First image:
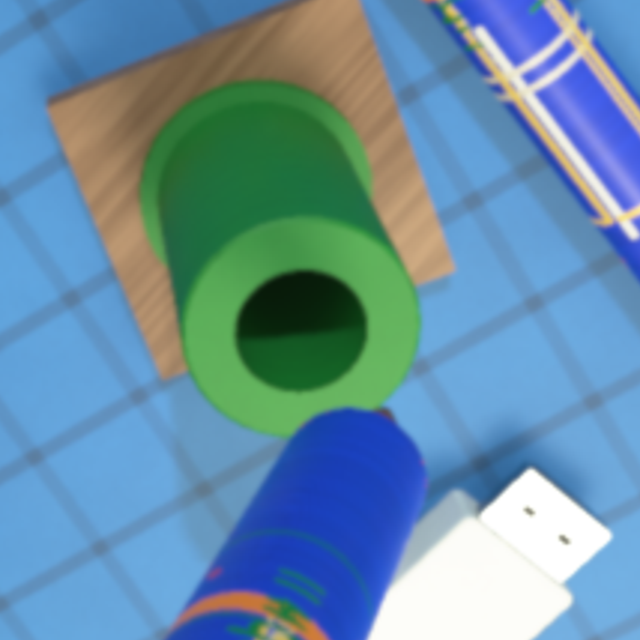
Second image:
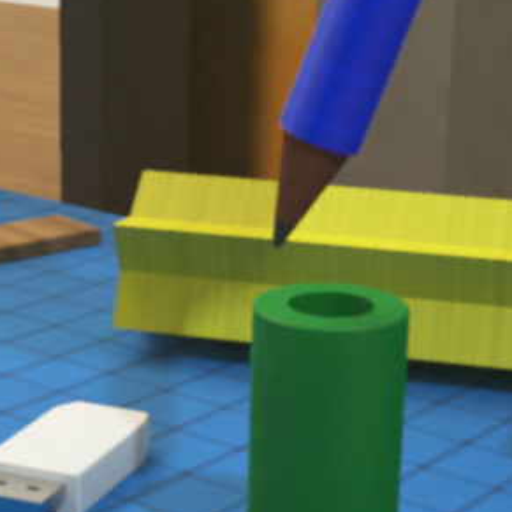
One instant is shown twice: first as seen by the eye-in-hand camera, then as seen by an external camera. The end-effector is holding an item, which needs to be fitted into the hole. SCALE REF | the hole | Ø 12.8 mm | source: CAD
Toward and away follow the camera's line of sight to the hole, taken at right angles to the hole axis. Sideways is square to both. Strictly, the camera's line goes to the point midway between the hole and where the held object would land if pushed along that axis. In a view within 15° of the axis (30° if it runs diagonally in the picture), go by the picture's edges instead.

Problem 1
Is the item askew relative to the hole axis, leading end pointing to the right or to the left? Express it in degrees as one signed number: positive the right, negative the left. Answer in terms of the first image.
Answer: 15
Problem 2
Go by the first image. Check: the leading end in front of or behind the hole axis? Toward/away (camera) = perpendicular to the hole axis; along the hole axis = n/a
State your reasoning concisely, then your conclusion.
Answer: The first image: leading end at [385, 413], hole at [301, 331]
The second image: leading end at [275, 246], hole at [331, 304]
Let g be the gap along the axis, d the offset away from the first image's camera, and s the offset to the right in the first image
s ≈ 4.7 mm
In the first image it looks 9.6 mm out along the axis: 0.4 g + 0.92 d - 0.03 s = 9.6
In the second image it looks 8.1 mm out along the axis: 0.96 g + 0.21 d - 0.21 s = 8.1
Solving: g = 7.9 mm, d = 7.2 mm
Answer: Behind
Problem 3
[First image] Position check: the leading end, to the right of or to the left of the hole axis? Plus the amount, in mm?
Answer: 4.7 mm right
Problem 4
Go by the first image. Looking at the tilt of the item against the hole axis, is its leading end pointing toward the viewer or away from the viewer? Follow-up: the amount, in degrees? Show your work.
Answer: Leading end at [385, 413]
30 mm back along its center line: [324, 533]
If it were straight, that would be at [450, 574]
The difference has a component of 66.8 px toward the viewer
At about 11.25 px/mm, that's 66.8 / 11.25 = 5.9 mm
Its back end leans asin(5.9 / 30) = 11° that way, so its leading end points away from the viewer
Answer: 11° away
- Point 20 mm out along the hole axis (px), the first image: [330, 419]
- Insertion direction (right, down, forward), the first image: [0.04, -0.38, 0.92]
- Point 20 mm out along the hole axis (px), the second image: [336, 170]
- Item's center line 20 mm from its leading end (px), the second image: [326, 119]
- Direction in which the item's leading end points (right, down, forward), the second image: [-0.36, 0.90, 0.25]
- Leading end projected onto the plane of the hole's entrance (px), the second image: [274, 298]
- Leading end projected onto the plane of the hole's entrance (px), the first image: [371, 379]
